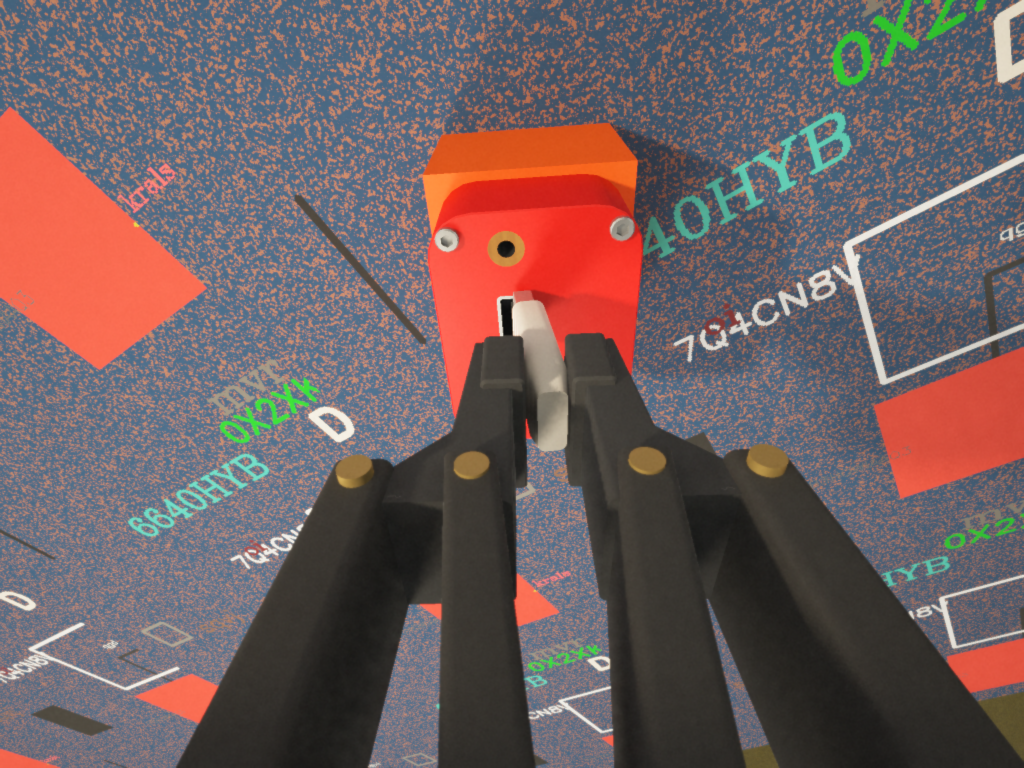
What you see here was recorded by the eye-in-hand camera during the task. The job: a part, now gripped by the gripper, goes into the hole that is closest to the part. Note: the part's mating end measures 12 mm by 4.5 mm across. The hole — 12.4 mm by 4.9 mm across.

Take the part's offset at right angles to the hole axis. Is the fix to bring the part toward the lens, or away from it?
Away from the lens, 3.0 mm.
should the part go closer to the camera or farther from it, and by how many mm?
farther from the camera, 3.0 mm
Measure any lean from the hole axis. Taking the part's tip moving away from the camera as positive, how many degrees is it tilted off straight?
4°
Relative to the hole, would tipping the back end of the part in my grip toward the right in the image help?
No
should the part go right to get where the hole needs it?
no
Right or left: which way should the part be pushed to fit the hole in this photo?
It should be pushed to the left.
